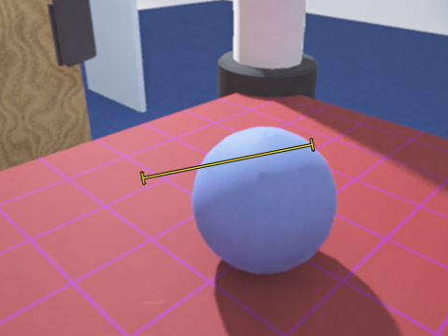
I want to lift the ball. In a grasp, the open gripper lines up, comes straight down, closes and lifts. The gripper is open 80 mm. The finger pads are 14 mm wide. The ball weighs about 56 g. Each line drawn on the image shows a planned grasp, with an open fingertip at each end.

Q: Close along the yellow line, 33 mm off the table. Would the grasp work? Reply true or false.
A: false
